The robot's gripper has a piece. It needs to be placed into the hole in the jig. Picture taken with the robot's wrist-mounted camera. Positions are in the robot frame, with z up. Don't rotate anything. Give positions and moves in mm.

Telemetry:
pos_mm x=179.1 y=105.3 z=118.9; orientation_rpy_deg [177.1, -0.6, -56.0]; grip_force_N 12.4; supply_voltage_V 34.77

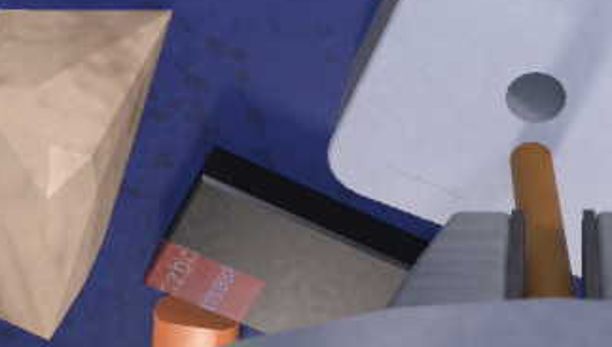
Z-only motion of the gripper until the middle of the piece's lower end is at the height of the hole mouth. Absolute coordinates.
x=179.1 y=105.3 z=118.5

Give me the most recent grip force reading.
12.4 N

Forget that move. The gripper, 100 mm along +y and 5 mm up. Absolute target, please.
x=179.1 y=205.3 z=123.9
